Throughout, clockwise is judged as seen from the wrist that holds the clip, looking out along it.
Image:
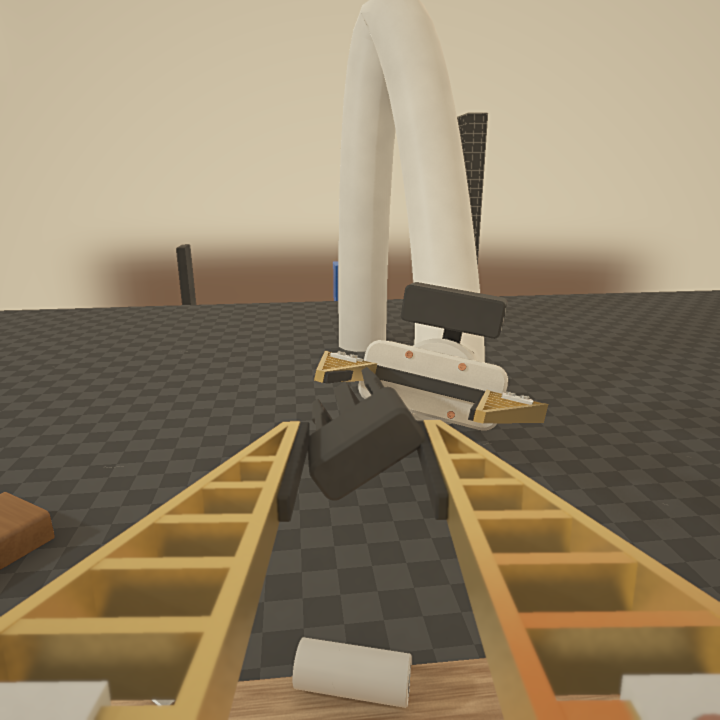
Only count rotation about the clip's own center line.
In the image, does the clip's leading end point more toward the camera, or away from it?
away
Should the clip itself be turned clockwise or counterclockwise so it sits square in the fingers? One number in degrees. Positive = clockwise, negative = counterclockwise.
32
